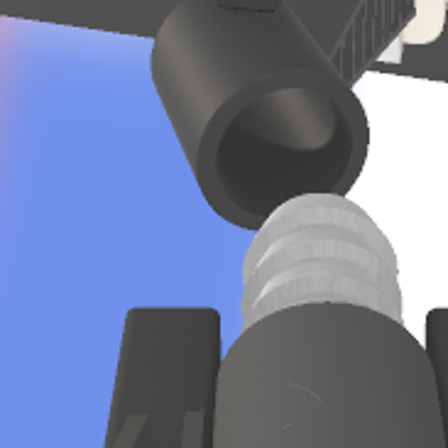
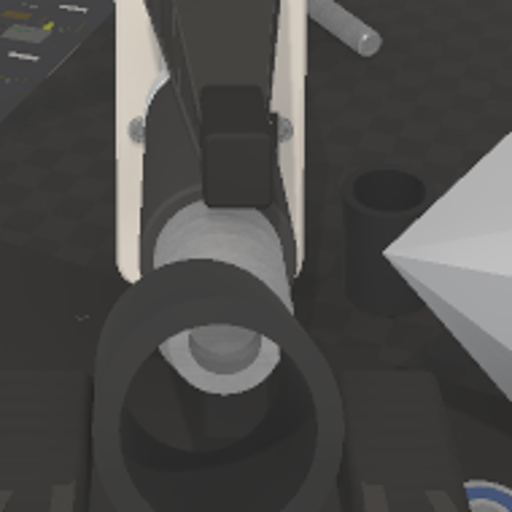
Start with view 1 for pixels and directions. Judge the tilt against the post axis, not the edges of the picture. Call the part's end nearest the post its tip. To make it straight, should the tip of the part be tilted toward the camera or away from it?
The tip should be tilted 2° away from the camera.

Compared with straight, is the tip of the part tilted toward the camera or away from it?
The tip is tilted 2° toward the camera.

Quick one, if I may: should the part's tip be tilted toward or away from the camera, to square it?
Away

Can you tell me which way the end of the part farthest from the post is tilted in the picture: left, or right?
Left

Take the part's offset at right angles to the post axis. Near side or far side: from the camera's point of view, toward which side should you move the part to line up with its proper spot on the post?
Far side

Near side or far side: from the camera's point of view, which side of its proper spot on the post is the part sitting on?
Near side

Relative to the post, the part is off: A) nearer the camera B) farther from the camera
A

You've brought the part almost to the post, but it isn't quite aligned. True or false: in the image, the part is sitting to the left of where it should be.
True

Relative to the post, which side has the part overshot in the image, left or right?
Left

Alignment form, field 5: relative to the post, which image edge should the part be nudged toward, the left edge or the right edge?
Right edge
